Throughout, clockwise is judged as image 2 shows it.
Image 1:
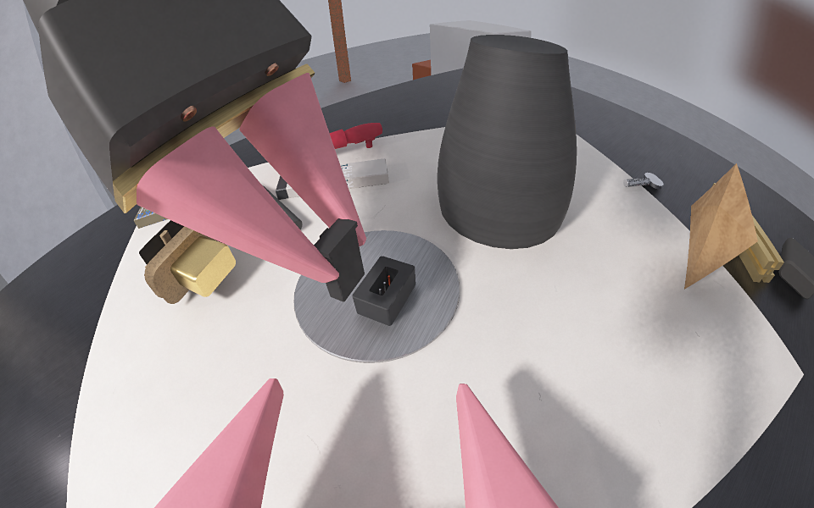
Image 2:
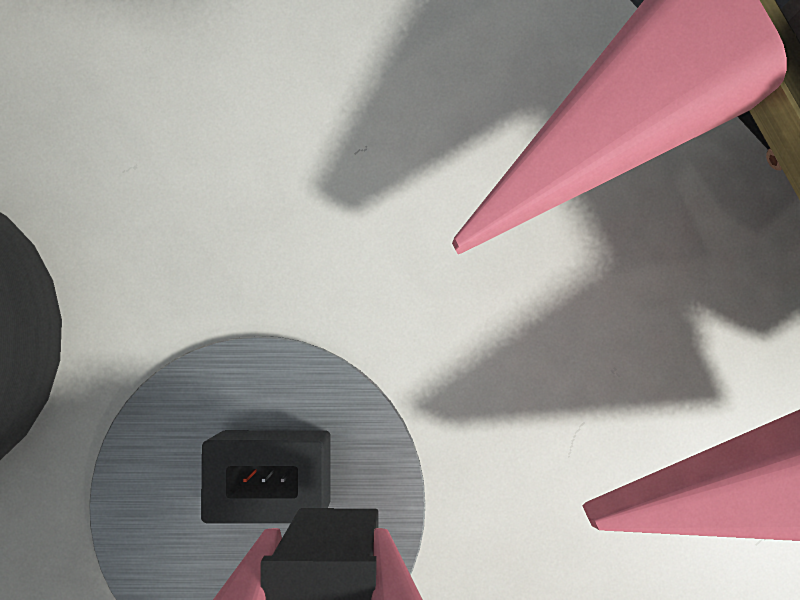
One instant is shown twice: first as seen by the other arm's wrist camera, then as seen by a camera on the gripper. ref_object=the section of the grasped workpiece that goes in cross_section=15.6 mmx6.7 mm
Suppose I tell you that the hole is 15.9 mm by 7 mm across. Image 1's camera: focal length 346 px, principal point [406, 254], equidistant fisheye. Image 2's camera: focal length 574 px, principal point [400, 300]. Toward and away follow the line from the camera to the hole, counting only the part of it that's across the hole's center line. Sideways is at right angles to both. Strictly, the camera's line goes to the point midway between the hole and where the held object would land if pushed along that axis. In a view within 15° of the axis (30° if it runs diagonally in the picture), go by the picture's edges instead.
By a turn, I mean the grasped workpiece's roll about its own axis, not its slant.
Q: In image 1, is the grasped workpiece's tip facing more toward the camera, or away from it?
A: away

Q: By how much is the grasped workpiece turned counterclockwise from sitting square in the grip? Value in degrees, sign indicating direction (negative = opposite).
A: 0
